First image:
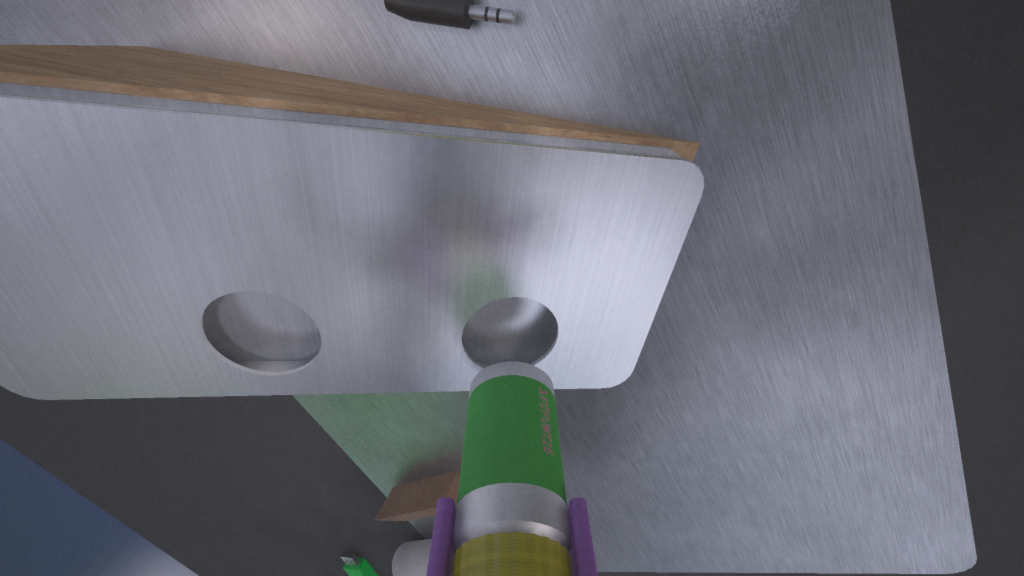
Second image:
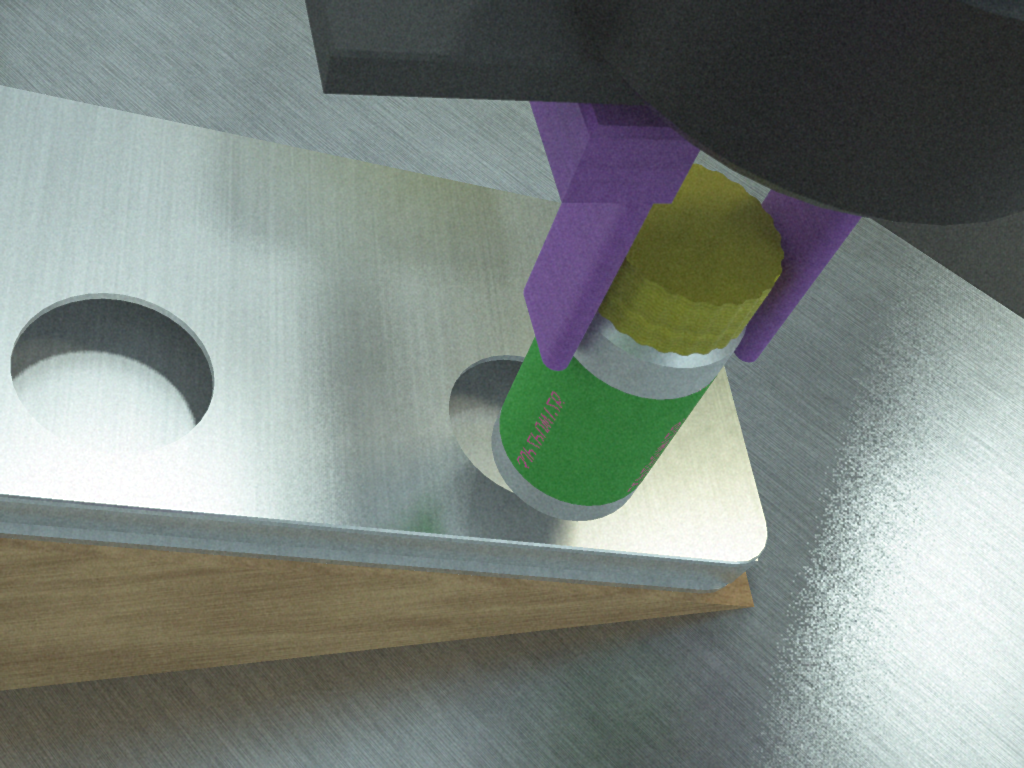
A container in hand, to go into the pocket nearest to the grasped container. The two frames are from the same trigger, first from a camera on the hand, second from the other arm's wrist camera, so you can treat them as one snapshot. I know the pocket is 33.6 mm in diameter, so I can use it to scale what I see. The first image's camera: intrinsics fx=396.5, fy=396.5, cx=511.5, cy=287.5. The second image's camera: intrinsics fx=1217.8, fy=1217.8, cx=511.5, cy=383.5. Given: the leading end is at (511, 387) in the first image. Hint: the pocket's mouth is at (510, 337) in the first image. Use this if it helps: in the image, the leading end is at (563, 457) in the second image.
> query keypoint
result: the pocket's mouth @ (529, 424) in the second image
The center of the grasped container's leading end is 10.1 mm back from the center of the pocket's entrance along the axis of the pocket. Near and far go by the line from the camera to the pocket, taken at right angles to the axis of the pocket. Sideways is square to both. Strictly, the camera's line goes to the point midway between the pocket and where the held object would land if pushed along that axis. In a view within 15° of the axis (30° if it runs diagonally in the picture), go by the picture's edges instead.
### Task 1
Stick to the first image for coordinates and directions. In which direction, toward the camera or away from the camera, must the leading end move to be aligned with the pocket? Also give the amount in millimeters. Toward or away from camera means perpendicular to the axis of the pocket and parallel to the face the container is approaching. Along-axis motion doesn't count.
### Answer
13.2 mm toward

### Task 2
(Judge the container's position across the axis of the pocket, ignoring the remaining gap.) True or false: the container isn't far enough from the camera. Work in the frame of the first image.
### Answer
False

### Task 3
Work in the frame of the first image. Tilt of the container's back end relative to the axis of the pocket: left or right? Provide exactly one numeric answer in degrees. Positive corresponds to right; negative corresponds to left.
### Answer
-8

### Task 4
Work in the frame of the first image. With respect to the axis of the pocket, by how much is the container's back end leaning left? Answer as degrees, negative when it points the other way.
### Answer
8

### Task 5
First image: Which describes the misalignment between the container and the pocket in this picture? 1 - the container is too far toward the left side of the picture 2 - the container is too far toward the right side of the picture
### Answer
1
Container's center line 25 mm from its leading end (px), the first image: (511, 453)
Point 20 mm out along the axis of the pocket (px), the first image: (519, 380)
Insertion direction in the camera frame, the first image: [-0.14, -0.55, 0.83]
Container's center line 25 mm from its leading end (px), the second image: (607, 381)
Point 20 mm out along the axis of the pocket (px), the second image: (572, 366)
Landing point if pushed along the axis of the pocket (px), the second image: (541, 485)
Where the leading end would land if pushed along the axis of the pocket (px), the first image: (508, 366)
